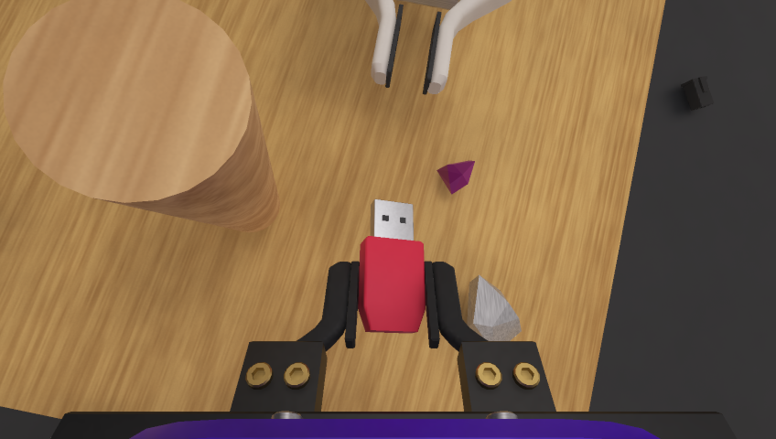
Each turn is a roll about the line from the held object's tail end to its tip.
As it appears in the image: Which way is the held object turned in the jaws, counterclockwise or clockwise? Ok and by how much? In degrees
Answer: Clockwise, 18°

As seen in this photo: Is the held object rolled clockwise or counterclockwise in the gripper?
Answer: Clockwise
